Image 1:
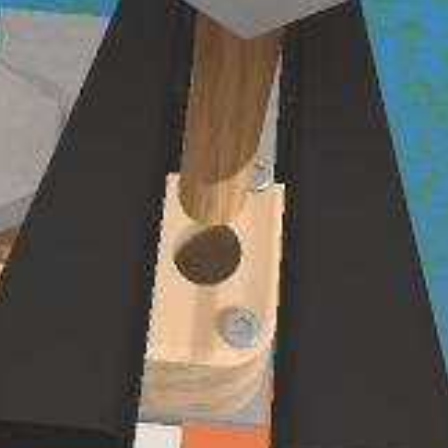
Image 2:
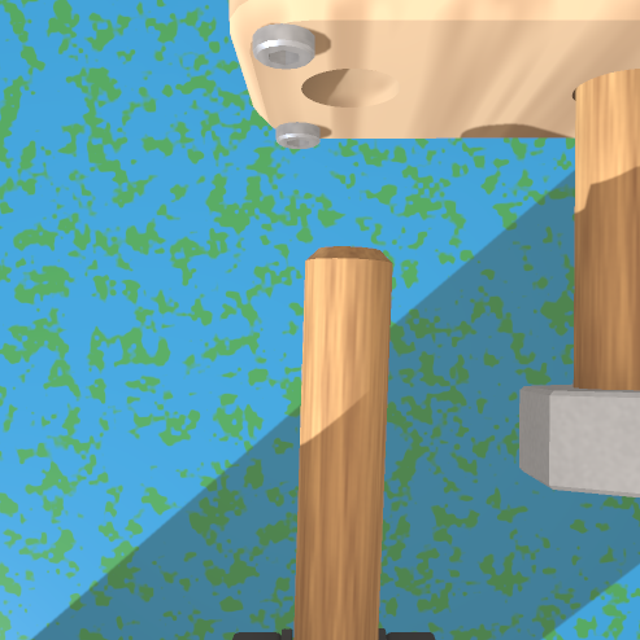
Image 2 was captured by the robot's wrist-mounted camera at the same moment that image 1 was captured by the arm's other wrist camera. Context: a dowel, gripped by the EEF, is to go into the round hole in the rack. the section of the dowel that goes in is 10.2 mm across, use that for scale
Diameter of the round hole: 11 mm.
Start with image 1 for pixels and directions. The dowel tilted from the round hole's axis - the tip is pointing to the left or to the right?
left

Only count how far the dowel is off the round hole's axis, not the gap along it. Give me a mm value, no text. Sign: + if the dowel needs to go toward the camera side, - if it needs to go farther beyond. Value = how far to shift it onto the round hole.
3.4

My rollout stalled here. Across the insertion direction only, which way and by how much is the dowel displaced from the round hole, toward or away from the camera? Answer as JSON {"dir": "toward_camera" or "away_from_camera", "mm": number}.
{"dir": "away_from_camera", "mm": 3.4}

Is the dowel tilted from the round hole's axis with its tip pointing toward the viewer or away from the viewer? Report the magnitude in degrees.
toward, 2°

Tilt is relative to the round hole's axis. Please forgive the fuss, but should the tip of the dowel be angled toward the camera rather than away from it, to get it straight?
No

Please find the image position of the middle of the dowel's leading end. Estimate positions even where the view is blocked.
[211, 196]

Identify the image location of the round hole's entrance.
[206, 252]

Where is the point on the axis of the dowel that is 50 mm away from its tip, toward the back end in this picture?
[237, 43]

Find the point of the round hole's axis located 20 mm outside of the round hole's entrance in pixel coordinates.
[209, 212]

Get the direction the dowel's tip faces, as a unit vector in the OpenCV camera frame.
[-0.03, 0.37, 0.93]

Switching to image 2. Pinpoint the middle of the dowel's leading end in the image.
[349, 250]

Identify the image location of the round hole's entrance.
[350, 89]

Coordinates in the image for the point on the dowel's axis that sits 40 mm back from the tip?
[337, 585]

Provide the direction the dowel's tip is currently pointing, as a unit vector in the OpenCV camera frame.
[0.03, -1.00, -0.07]

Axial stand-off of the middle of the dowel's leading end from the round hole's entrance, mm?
17.2 mm

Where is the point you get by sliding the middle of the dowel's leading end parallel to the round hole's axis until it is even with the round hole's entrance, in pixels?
[349, 100]

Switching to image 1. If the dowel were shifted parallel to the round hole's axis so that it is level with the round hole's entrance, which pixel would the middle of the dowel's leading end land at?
[209, 231]
